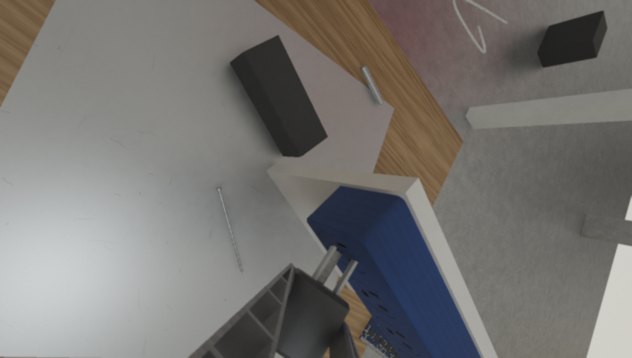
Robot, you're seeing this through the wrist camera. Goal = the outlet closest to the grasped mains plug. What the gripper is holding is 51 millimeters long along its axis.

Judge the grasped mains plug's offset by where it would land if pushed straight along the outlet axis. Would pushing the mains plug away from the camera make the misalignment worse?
No
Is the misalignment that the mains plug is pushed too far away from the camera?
No
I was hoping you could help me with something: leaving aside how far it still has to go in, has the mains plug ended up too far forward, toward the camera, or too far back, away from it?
forward
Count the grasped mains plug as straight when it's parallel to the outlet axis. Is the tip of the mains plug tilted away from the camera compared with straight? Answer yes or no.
no
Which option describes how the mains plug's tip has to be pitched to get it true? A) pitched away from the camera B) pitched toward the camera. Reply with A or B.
A
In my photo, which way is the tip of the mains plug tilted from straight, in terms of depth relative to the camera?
Toward the camera
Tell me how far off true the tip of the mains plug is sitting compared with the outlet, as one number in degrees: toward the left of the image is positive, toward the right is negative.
10°
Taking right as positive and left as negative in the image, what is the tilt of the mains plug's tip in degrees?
-10°
